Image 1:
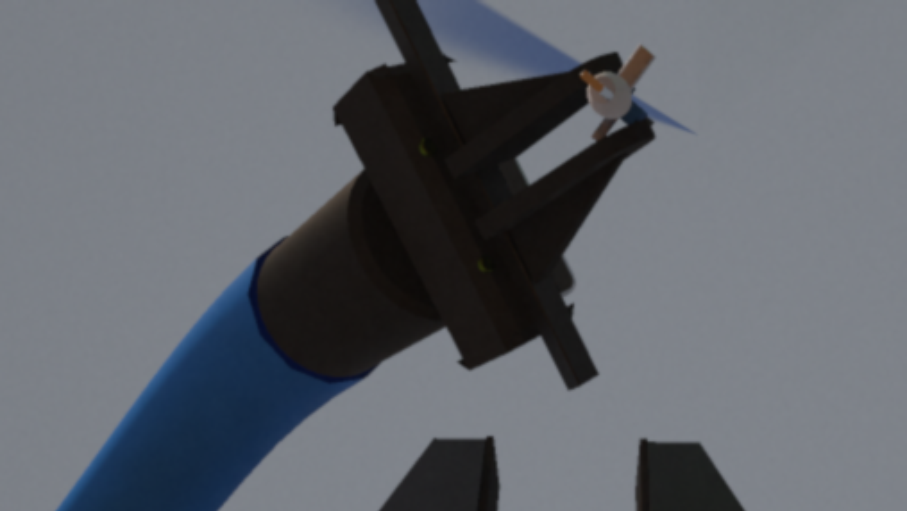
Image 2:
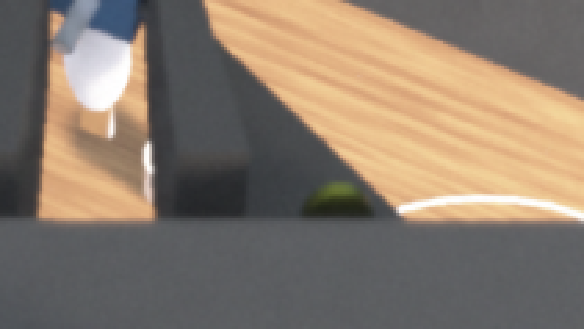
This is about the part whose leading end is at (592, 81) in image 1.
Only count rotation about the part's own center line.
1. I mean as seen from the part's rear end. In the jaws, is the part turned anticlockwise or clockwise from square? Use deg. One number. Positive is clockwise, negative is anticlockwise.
+25
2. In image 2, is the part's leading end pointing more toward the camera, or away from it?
Away
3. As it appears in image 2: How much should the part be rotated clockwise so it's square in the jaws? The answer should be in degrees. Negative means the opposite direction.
-25
